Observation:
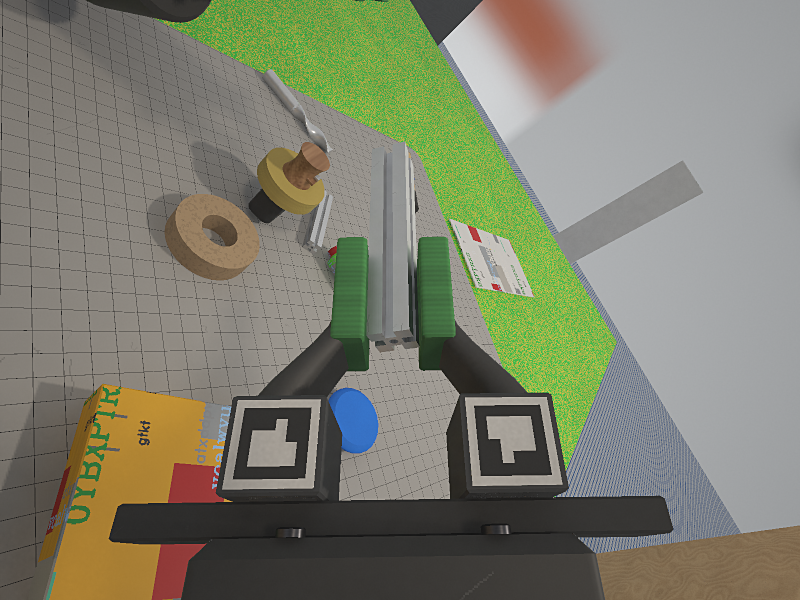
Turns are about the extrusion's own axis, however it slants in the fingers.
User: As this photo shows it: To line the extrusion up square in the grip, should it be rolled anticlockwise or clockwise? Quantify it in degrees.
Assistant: 15.9° clockwise
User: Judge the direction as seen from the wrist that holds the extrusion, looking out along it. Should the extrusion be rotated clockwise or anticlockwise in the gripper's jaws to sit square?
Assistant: clockwise
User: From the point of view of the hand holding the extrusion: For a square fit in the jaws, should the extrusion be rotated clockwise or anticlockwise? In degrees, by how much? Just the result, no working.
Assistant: 15.9° clockwise
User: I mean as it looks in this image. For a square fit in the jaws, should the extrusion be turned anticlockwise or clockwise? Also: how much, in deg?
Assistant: 15.9° clockwise
